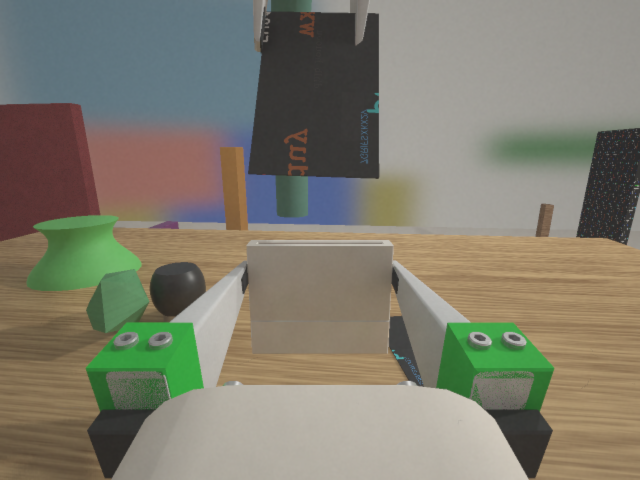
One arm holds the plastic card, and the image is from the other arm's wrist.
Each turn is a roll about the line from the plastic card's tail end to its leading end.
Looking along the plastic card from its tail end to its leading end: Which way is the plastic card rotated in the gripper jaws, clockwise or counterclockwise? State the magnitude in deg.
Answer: Clockwise, 9 deg

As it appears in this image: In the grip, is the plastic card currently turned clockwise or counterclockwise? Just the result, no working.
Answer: Counterclockwise

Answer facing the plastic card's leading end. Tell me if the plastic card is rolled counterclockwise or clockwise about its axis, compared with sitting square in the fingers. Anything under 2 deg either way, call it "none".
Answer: Counterclockwise

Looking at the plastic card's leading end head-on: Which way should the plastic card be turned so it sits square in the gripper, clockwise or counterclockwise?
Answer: Clockwise
